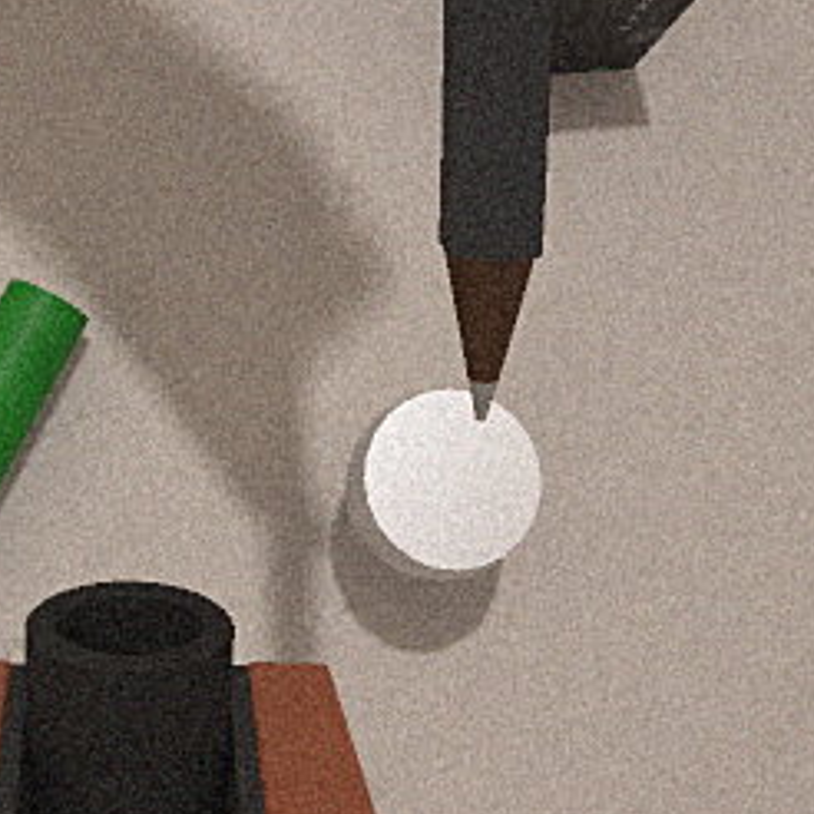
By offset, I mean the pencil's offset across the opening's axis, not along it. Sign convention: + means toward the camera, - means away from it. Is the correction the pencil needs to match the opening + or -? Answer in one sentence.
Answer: The correction is +.
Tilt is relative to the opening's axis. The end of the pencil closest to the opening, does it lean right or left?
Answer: It leans right.
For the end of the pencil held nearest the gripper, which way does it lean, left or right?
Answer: left
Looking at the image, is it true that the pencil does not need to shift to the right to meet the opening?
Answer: Yes
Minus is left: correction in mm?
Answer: -24.8 mm
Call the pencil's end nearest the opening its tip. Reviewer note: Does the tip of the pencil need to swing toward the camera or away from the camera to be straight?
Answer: The tip needs to swing 4° toward the camera.
